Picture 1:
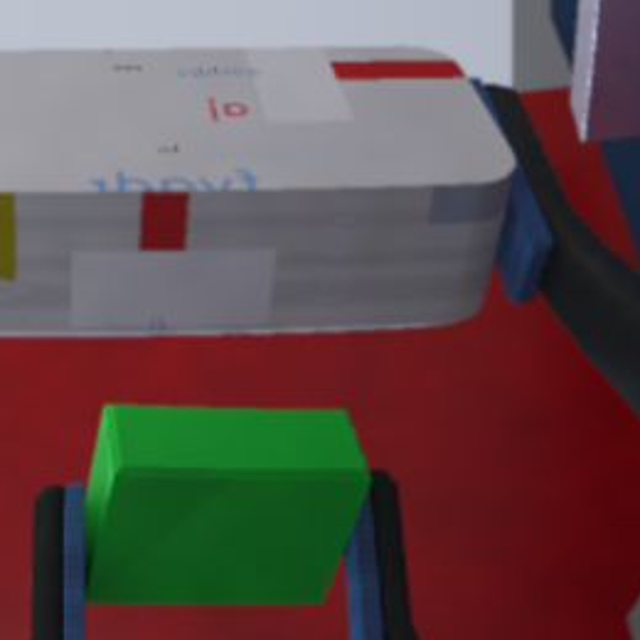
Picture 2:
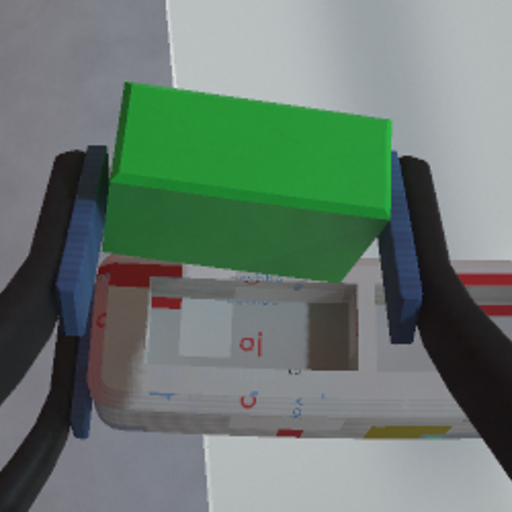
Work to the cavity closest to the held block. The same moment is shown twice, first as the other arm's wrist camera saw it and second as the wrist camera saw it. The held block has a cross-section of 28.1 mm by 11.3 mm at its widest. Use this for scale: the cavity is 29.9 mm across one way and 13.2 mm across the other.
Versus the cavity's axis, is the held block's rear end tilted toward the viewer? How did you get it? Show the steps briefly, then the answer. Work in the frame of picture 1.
Leading end at (239, 437)
20 mm back along its center line: (201, 562)
If it were straight, that would be at (220, 557)
The difference has a component of 8.6 px toward the viewer
At about 6.41 px/mm, that's 8.6 / 6.41 = 1.3 mm
Its rear end leans asin(1.3 / 20) = 4° that way, so its leading end points away from the viewer
So: yes

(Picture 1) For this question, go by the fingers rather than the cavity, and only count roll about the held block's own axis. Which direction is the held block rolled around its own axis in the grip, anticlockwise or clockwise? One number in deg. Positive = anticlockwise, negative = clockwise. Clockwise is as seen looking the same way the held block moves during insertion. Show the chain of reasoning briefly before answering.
Across its leading end, its midline runs from (117, 434) to (354, 438)
Square in the fingers, that would run from (117, 429) to (356, 443)
So it's rolled about 3° clockwise
So: -3

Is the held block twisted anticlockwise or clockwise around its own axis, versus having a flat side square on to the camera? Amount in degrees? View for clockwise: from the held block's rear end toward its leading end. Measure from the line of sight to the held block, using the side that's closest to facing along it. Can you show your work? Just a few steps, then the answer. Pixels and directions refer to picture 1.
Across its leading end, its midline runs from (117, 434) to (354, 438)
Square to the camera, that would run from (121, 406) to (357, 467)
So it's rolled about 20° clockwise
So: 20° clockwise

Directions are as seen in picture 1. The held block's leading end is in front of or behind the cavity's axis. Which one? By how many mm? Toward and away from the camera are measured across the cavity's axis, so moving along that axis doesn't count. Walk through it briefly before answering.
Picture 1: leading end at (239, 437), cavity at (218, 260)
Picture 2: leading end at (225, 226), cavity at (253, 323)
Let g be the gap along the axis, d the offset away from picture 1's camera, and s the offset to the right in picture 1
s ≈ 4.2 mm
In picture 1 it looks 18.9 mm out along the axis: 0.81 g - 0.59 d + 0.01 s = 18.9
In picture 2 it looks 10.8 mm out along the axis: 0.32 g + 0.89 d - 0.32 s = 10.8
Solving: g = 26.3 mm, d = 4.2 mm
So: 4.2 mm behind

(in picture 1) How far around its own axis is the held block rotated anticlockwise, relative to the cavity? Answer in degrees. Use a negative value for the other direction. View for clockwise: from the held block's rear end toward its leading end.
-3
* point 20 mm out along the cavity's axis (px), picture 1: (201, 418)
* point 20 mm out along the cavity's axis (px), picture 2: (263, 271)
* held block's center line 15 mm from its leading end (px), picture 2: (246, 174)
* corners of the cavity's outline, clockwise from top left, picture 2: (149, 276), (357, 283), (358, 371), (143, 363)
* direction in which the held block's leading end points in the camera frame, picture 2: [-0.06, 0.47, 0.88]
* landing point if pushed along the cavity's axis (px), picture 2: (219, 301)
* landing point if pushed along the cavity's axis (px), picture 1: (265, 238)

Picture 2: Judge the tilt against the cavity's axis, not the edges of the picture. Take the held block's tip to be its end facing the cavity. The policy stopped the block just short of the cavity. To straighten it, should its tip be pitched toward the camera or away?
Its tip should be pitched toward the camera.

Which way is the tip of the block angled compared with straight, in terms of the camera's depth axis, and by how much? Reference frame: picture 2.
Away from the camera, 2°

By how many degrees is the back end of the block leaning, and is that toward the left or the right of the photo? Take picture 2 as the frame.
7°, toward the right.

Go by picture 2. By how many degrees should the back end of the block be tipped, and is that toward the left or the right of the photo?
7°, toward the left.
